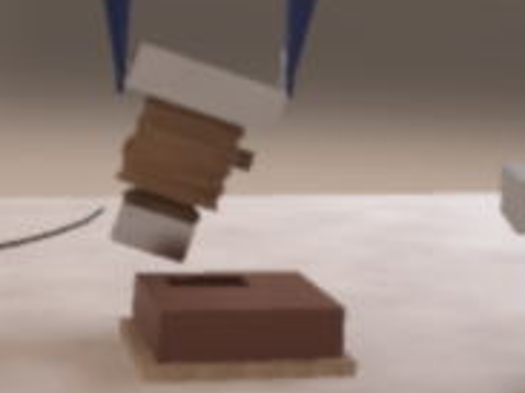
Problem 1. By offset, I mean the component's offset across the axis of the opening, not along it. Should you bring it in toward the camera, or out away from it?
In toward the camera
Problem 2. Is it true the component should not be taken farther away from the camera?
Yes
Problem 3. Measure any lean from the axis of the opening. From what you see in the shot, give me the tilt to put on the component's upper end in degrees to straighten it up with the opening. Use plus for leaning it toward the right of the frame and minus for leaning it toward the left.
-16°
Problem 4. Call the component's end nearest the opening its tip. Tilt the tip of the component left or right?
Right
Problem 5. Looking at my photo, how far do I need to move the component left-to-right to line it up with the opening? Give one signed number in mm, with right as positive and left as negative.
+22.6 mm
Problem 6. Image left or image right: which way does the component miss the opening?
Image left
